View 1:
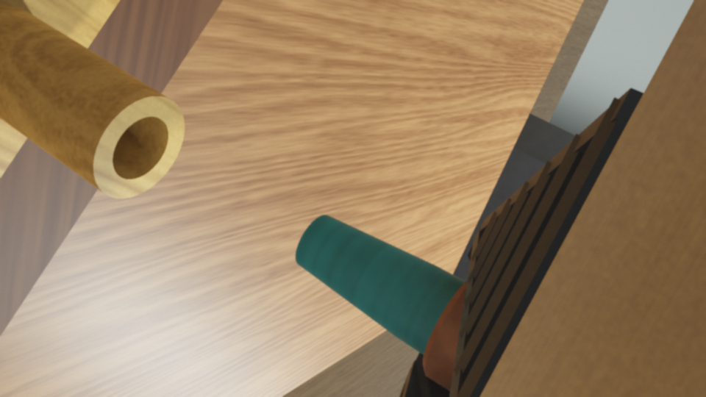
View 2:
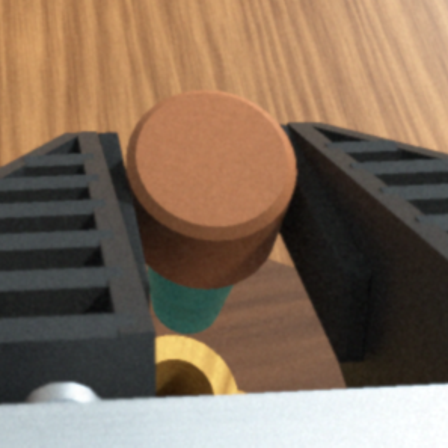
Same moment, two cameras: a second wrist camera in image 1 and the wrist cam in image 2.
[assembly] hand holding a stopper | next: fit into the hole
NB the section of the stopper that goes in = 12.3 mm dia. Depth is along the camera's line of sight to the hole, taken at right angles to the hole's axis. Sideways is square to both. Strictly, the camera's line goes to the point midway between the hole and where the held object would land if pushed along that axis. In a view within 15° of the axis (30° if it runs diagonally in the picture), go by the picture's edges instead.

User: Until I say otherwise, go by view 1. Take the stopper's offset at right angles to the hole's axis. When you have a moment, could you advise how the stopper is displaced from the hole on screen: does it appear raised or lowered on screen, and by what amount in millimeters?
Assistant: Raised, 3 mm
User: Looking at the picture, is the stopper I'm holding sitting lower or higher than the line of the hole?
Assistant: higher
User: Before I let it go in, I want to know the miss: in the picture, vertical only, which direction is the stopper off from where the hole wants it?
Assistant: Up
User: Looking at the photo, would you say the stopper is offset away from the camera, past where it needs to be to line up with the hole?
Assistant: Yes
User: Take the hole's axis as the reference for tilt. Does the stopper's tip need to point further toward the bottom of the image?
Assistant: No
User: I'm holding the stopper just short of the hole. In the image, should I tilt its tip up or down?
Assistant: Up
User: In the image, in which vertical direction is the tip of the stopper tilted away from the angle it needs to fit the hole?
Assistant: Down
